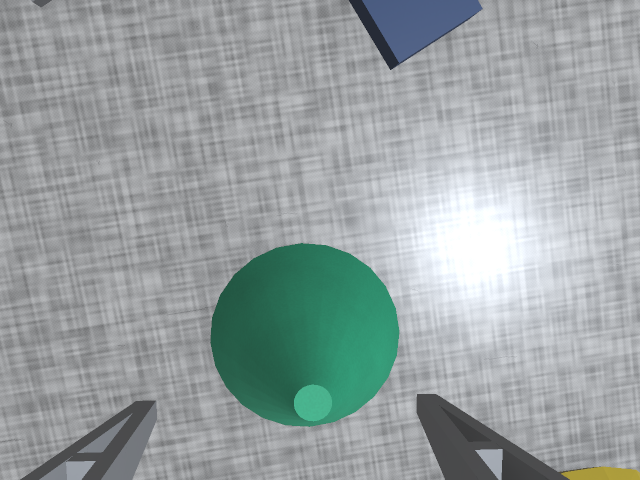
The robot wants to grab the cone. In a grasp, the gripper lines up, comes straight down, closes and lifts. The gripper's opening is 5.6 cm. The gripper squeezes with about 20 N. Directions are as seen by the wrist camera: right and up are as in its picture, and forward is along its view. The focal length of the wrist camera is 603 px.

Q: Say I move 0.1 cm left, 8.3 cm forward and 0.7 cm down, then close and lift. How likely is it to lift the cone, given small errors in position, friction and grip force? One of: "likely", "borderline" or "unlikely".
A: borderline

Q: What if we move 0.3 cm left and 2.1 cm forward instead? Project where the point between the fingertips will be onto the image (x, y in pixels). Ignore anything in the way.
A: (280, 383)

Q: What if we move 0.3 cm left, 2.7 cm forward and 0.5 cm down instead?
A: (280, 396)

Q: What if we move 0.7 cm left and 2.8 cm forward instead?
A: (266, 376)

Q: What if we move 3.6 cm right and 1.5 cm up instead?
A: (454, 339)
